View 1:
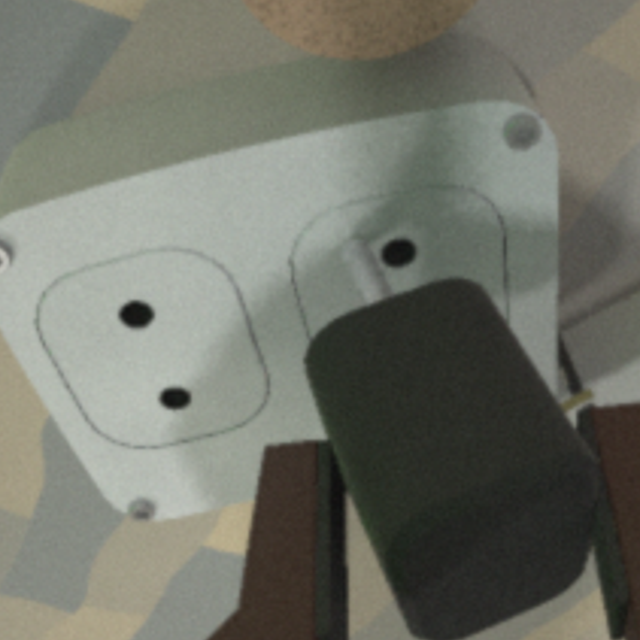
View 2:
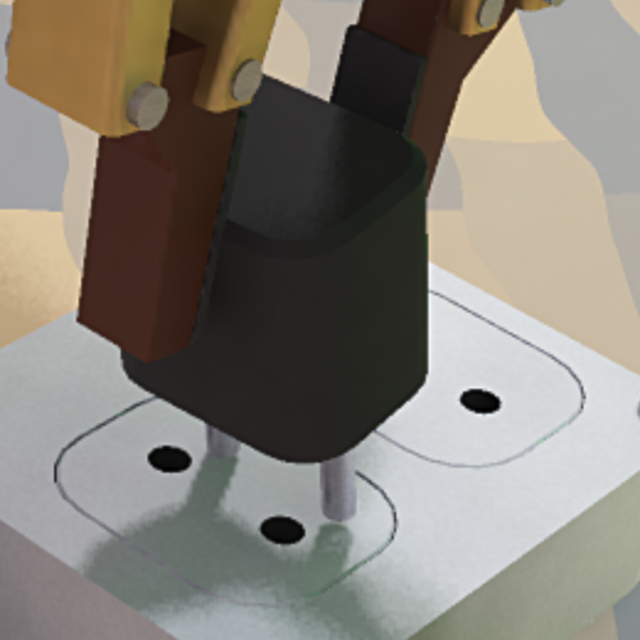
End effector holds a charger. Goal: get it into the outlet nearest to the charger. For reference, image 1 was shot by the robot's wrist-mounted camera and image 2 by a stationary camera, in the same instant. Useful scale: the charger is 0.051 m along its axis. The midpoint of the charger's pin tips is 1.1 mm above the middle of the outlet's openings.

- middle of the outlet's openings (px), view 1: (406, 300)
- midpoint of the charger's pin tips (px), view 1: (363, 295)
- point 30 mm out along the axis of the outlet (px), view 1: (444, 443)
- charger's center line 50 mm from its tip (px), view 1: (500, 562)
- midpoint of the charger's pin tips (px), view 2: (280, 480)
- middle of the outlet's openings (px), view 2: (225, 494)
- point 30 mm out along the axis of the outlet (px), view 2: (251, 295)
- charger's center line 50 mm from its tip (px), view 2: (260, 156)
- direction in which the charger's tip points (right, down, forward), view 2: [0.08, 0.69, 0.72]
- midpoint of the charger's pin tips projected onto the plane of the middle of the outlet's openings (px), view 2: (279, 486)
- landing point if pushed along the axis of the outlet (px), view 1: (362, 291)
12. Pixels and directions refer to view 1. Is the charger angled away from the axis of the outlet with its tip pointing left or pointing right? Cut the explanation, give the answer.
left
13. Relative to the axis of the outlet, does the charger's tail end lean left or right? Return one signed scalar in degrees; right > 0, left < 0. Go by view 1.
10
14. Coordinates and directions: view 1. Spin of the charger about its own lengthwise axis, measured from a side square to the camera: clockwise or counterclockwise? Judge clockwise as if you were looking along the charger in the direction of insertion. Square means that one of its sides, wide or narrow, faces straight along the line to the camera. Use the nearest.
clockwise
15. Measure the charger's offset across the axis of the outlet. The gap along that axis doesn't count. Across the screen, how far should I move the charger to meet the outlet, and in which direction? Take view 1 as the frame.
6.3 mm to the right
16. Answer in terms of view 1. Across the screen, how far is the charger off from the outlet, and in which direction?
6.3 mm to the left
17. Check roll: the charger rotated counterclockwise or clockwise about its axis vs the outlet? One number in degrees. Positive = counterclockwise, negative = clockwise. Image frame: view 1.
1
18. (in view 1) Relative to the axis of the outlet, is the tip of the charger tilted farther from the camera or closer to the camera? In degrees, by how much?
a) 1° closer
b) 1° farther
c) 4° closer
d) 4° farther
c
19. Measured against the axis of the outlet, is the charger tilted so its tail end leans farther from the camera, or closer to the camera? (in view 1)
farther
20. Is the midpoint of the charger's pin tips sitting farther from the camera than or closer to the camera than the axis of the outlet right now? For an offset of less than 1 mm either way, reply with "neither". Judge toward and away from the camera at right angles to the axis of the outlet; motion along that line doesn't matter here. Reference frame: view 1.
closer
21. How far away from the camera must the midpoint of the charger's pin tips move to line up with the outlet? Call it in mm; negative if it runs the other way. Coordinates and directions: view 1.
3.8
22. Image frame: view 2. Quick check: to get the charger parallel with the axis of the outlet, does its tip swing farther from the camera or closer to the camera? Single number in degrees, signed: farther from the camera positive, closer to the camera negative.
-6
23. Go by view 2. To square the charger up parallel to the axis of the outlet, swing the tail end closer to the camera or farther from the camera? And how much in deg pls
farther, 6°
